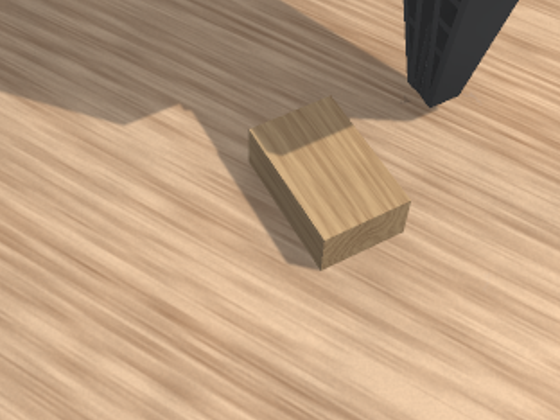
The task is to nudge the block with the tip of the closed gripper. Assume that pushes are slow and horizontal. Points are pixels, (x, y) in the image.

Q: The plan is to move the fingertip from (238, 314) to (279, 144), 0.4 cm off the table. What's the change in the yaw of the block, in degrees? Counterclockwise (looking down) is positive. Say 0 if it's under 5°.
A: -25
